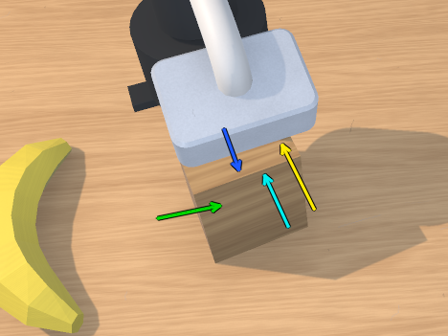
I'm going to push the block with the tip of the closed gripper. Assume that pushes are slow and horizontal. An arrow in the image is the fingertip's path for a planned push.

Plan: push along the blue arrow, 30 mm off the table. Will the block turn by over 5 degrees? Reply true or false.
false
